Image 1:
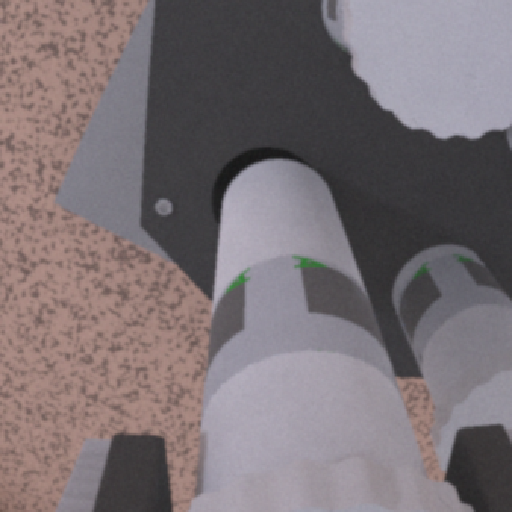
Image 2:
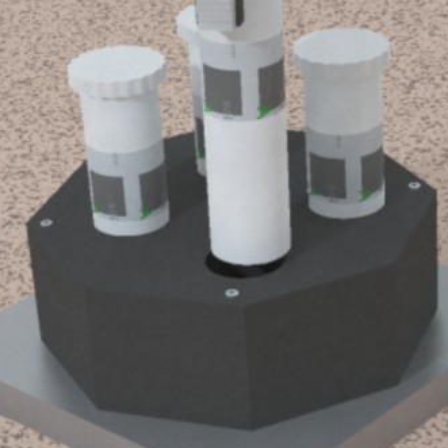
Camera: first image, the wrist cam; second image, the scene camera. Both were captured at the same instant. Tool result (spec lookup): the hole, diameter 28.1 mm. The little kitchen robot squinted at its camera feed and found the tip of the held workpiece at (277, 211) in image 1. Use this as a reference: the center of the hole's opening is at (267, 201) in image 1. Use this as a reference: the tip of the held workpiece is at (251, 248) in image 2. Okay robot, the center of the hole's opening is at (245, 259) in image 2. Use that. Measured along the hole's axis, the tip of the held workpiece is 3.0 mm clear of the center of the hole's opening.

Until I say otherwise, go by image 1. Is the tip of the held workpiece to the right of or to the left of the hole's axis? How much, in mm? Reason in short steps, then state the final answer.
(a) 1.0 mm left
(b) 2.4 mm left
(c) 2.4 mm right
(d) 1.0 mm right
Tip at (277, 211), hole at (267, 201)
Gap along the axis ≈ 3.0 mm
Pushed straight in, it lands at (277, 206)
Its miss has a component of 9.7 px to the right
Scale that way ≈ 3.97 px/mm
Offset = 9.7 / 3.97 = 2.4 mm
Final answer: c
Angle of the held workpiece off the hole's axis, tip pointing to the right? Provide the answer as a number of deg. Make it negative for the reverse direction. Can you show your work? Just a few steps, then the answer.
Tip at (277, 211)
50 mm back along its center line: (290, 316)
If it were straight, that would be at (289, 313)
The difference has a component of 1.0 px to the right
At about 5.74 px/mm, that's 1.0 / 5.74 = 0.2 mm
Its back end leans asin(0.2 / 50) = 0° that way
Final answer: 0
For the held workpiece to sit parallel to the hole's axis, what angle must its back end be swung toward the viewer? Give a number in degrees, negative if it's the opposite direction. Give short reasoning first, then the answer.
Tip at (277, 211)
50 mm back along its center line: (290, 316)
If it were straight, that would be at (289, 313)
The difference has a component of 3.5 px away from the viewer
At about 4.9 px/mm, that's 3.5 / 4.9 = 0.7 mm
Its back end leans asin(0.7 / 50) = 1° that way, so its tip points toward the viewer
Final answer: 1
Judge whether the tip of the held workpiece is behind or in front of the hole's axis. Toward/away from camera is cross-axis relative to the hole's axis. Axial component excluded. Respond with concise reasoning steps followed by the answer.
Image 1: tip at (277, 211), hole at (267, 201)
Image 2: tip at (251, 248), hole at (245, 259)
Let g be the gap along the axis, d the offset away from image 1's camera, and s the offset to the right in image 1
s ≈ 2.4 mm
In image 1 it looks 2.7 mm out along the axis: 0.34 g + 0.94 d - 0.02 s = 2.7
In image 2 it looks 3.6 mm out along the axis: 0.89 g - 0.07 d + 0.46 s = 3.6
Solving: g = 3.0 mm, d = 1.9 mm
Final answer: behind
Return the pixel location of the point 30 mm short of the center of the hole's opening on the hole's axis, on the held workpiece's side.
(270, 250)
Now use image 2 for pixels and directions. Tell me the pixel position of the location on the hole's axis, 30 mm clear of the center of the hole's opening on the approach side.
(240, 180)
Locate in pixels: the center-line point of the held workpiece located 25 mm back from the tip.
(247, 183)
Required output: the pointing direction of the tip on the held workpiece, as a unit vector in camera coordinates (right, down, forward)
[0.05, 0.86, 0.50]
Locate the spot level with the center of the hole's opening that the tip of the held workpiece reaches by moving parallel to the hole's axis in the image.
(251, 256)
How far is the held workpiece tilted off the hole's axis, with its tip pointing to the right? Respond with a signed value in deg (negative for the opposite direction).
-1
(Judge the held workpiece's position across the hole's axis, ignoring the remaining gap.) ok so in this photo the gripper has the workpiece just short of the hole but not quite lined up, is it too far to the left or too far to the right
too far to the right
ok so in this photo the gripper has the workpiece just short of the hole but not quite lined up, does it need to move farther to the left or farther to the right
farther to the left
